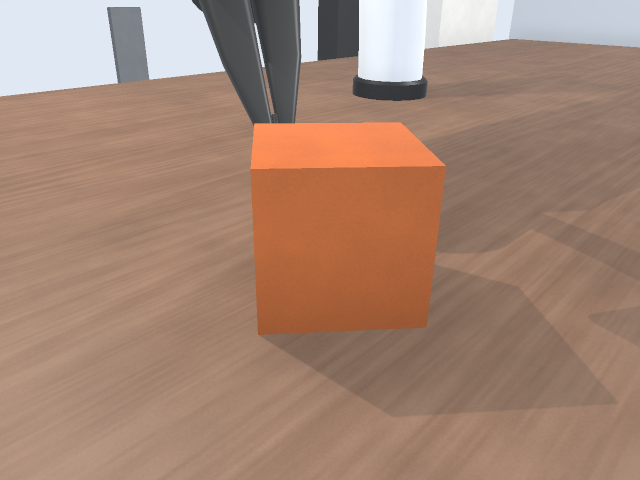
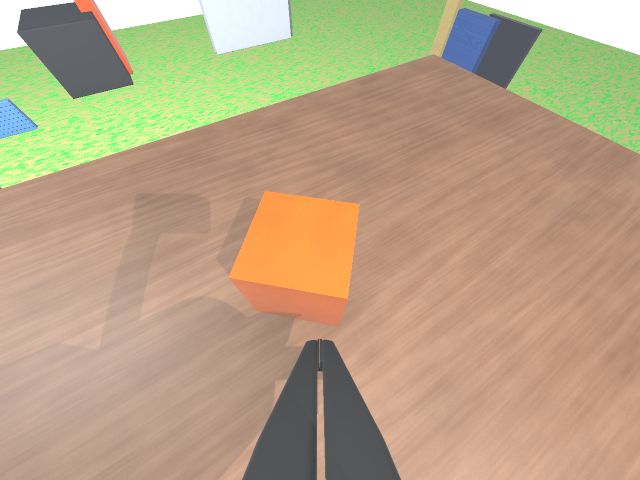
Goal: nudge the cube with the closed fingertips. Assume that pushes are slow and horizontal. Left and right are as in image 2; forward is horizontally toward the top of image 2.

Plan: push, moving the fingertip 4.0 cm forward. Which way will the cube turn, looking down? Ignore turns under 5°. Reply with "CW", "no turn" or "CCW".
CCW

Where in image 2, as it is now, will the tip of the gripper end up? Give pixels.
[319, 270]

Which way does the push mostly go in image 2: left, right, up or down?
up

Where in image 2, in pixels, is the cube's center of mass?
[303, 261]

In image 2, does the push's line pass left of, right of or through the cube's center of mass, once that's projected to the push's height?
Right of it

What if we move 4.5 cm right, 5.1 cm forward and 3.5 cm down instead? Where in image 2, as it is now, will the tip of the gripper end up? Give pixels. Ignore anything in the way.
[380, 276]

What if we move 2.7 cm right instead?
[374, 343]

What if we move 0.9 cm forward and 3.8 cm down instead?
[319, 338]

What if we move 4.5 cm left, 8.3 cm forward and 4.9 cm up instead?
[231, 152]

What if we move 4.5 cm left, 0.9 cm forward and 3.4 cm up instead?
[204, 304]

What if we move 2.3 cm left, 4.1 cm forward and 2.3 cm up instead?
[274, 248]
